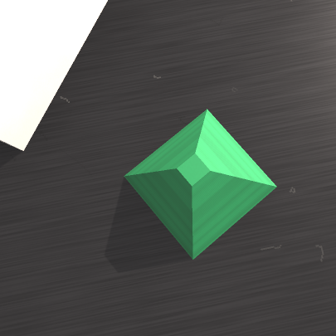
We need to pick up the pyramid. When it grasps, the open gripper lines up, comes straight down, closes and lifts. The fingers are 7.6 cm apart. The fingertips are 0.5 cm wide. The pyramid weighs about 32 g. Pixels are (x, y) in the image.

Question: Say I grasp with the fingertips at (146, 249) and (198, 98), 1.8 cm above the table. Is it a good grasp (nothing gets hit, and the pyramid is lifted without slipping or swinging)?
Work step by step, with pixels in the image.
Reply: Way in: clear.
The fingers overlap it by 0.9 cm from their tips.
They meet a corner or a slope.
That's too steep for friction to hold.
Answer: No.
